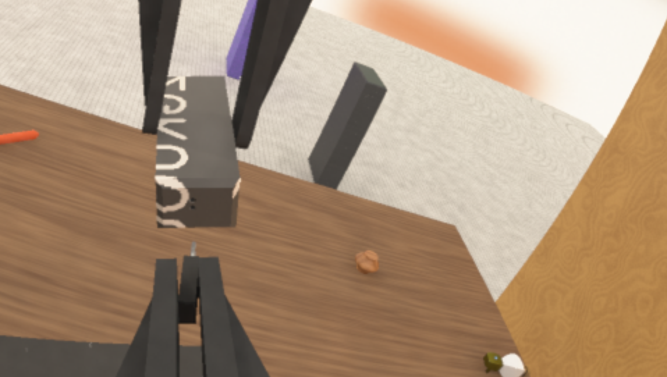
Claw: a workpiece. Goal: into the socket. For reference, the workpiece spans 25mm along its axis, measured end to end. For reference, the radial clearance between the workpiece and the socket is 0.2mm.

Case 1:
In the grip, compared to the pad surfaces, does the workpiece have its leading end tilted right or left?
Right
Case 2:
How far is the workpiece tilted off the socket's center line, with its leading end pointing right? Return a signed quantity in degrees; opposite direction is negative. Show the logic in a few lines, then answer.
Leading end at [193, 247]
20 mm back along its center line: [188, 299]
If it were straight, that would be at [195, 313]
The difference has a component of 7.1 px left
At about 4.74 px/mm, that's 7.1 / 4.74 = 1.5 mm
Its back end leans asin(1.5 / 20) = 4° that way, so its leading end points right
Answer: 4
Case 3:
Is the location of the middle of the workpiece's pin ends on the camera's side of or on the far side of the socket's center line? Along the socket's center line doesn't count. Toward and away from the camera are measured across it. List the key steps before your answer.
Leading end at [193, 247], socket at [192, 204]
Gap along the axis ≈ 11.8 mm
Pushed straight in, it lands at [192, 214]
Its miss has a component of 10.6 px away from the camera
Scale that way ≈ 2.92 px/mm
Offset = 10.6 / 2.92 = 3.6 mm
Answer: Far side
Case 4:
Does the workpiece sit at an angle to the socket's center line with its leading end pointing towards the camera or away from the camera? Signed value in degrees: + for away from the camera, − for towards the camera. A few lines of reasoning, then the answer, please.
Leading end at [193, 247]
20 mm back along its center line: [188, 299]
If it were straight, that would be at [195, 313]
The difference has a component of 12.3 px towards the camera
At about 2.86 px/mm, that's 12.3 / 2.86 = 4.3 mm
Its back end leans asin(4.3 / 20) = 12° that way, so its leading end points away from the camera
Answer: 12
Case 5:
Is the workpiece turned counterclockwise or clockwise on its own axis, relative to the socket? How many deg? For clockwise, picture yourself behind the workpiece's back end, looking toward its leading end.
Can't tell exactly from this view: probably between 17° clockwise and 14° counterclockwise. A closer look or another angle would help.
